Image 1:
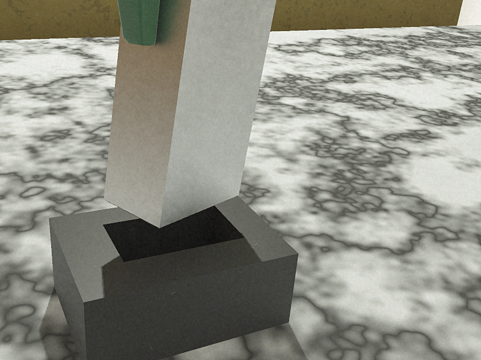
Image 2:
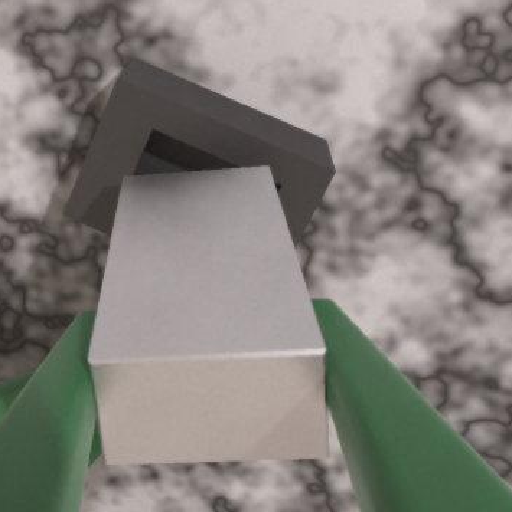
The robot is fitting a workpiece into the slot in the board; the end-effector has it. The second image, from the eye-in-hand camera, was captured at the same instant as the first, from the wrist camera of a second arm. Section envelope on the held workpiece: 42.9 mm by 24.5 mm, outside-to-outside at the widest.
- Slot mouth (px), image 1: (173, 231)
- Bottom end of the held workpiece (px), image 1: (174, 198)
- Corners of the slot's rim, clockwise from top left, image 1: (102, 224), (214, 205), (244, 237), (123, 262)
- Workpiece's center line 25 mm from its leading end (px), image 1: (184, 130)
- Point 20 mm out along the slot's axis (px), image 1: (175, 180)
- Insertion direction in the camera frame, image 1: [-0.08, 0.90, 0.42]
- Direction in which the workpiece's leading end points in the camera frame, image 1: [-0.18, 0.91, 0.37]
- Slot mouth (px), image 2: (201, 190)
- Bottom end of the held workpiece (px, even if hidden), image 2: (198, 207)
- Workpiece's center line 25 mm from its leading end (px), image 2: (201, 251)
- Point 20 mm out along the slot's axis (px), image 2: (195, 218)
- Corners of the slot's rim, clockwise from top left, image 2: (152, 128), (282, 185), (248, 251), (123, 195)
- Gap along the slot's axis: 12.9 mm
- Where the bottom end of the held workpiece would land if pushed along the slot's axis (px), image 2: (202, 190)
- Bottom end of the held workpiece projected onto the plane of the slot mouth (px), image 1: (173, 230)
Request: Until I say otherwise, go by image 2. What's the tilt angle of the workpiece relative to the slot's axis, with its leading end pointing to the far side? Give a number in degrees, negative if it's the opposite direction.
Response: -1
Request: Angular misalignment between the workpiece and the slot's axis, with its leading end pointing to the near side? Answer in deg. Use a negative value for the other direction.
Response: +1
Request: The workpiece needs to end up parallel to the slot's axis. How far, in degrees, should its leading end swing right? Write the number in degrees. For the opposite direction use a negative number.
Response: +7
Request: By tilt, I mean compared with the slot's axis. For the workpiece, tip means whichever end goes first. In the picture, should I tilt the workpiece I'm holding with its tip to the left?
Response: No
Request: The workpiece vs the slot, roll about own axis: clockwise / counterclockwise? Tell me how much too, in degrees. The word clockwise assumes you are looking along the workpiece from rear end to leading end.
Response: Counterclockwise, 28 degrees
